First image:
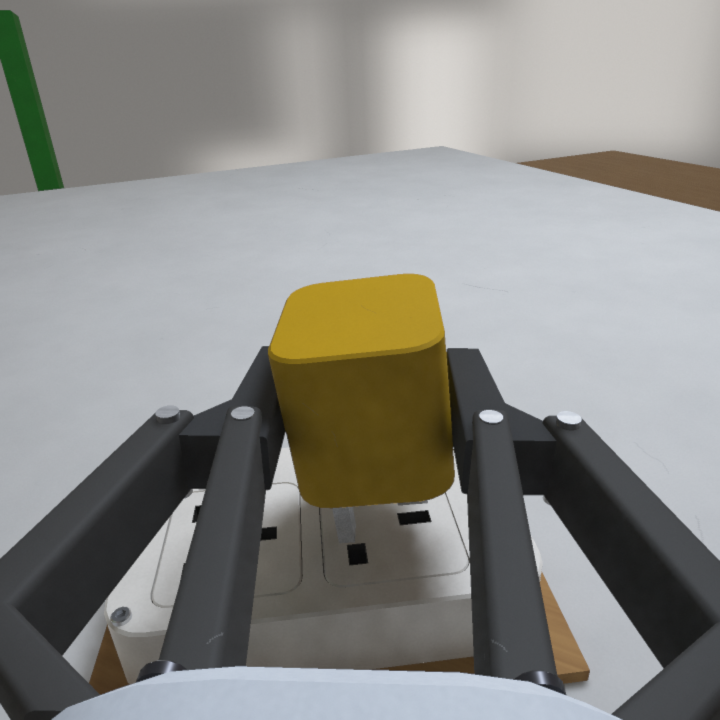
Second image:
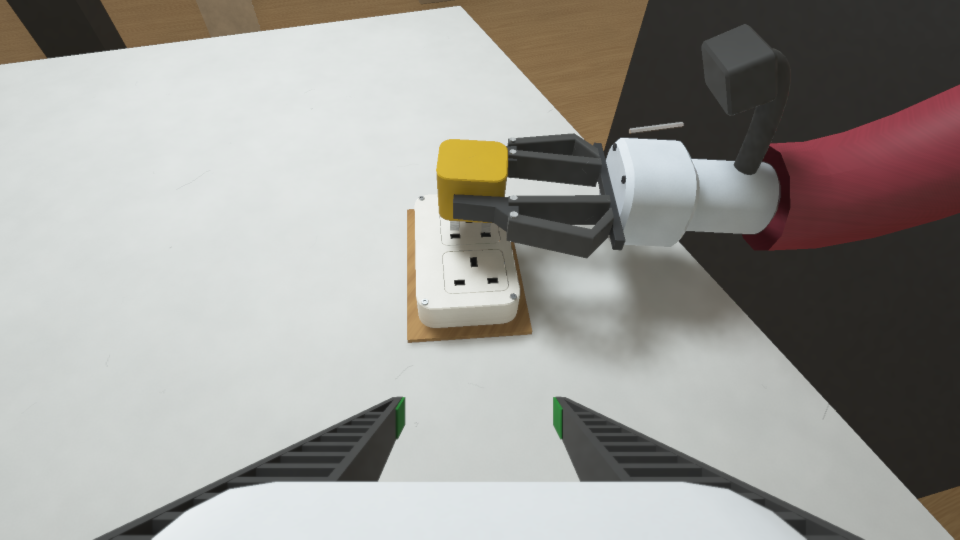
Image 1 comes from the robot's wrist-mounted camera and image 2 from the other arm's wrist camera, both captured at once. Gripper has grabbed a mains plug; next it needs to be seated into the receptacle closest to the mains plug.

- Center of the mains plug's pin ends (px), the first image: (384, 502)
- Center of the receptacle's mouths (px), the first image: (387, 520)
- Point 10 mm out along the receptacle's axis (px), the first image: (386, 492)
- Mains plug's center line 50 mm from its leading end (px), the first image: (360, 336)
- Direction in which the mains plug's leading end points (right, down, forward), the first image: [0.13, 0.88, 0.46]
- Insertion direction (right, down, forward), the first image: [0.04, 0.88, 0.46]
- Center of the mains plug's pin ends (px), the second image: (470, 219)
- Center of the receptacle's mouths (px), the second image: (469, 226)
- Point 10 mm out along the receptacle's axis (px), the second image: (469, 216)
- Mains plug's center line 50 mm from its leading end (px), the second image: (472, 167)
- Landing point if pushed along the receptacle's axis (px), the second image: (470, 226)
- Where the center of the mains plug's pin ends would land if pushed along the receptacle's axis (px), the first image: (385, 523)
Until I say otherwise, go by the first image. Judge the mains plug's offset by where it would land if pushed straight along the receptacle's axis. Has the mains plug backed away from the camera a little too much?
No
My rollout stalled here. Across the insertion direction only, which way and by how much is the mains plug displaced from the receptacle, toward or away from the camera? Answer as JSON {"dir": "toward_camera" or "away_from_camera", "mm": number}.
{"dir": "toward_camera", "mm": 1.0}
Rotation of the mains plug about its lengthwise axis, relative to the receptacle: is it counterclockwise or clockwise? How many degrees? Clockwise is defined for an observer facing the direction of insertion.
Clockwise, 8°
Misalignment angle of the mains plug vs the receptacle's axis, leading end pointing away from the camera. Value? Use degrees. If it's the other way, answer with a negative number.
0
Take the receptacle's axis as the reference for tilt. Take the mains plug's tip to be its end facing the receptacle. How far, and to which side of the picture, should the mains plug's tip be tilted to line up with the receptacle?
5° to the left
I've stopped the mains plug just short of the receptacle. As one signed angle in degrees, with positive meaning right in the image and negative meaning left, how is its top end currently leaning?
-5°
